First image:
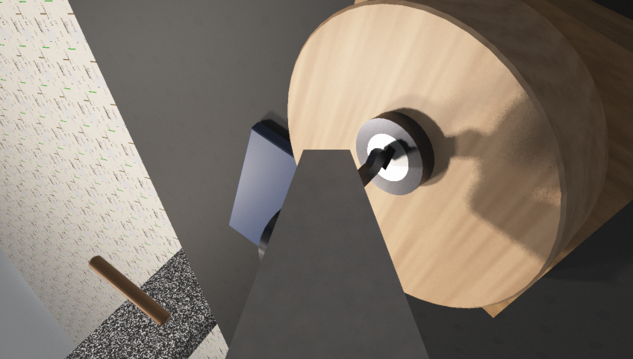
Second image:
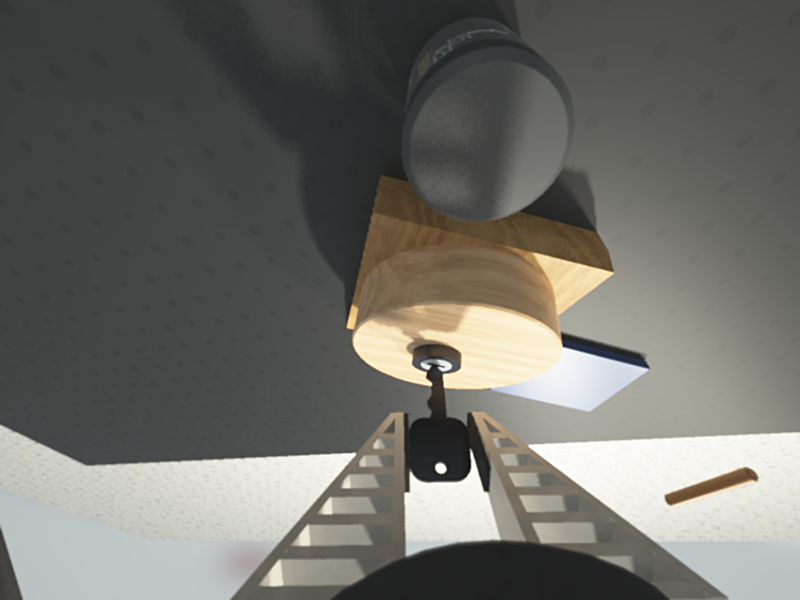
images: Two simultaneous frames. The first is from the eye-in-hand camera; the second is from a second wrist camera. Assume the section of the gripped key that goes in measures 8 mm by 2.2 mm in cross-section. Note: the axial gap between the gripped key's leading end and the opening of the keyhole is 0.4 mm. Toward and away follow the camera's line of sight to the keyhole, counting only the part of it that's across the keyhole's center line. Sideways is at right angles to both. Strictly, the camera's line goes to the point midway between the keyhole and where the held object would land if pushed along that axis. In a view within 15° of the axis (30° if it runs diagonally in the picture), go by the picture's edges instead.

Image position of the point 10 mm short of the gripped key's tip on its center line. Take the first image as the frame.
[363, 173]
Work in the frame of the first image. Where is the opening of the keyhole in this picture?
[387, 157]
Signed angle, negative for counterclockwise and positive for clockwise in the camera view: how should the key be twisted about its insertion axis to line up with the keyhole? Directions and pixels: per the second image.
13.6°
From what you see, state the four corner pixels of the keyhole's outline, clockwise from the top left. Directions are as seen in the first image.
[389, 144], [396, 150], [385, 170], [379, 164]
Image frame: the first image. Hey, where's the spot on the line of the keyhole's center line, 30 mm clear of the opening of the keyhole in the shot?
[309, 206]
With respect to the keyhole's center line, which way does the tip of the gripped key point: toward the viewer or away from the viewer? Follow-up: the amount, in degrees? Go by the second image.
away, 7.4°
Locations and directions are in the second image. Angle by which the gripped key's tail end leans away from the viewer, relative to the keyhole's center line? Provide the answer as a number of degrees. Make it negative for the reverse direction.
-7.4
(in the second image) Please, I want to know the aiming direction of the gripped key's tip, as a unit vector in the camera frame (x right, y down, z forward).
[-0.01, -0.77, 0.63]
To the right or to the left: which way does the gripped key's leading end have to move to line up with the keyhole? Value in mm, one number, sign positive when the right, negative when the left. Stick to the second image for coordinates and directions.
+1.2
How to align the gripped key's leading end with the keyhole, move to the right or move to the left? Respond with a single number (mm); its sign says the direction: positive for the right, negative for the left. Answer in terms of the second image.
+1.2
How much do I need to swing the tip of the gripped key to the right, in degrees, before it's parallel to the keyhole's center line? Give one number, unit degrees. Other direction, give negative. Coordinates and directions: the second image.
+7.0
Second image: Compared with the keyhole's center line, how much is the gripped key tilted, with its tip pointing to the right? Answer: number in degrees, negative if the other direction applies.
-7.0
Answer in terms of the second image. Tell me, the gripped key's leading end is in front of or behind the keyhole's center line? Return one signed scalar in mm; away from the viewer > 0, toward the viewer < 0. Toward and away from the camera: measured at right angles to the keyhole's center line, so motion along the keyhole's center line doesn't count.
+1.2
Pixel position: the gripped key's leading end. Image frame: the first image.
[383, 152]
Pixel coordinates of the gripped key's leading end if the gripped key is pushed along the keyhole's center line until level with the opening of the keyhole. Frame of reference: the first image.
[384, 152]
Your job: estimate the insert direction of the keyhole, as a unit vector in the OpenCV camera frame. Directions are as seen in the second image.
[0.11, -0.85, 0.52]
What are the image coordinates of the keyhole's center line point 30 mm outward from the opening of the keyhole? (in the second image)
[432, 433]
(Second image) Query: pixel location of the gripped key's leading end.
[433, 367]
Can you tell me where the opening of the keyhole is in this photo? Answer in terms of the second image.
[436, 365]
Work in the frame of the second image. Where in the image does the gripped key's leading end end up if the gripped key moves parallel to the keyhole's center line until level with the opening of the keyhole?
[433, 366]
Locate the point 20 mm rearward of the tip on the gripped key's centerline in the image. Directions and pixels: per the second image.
[436, 409]
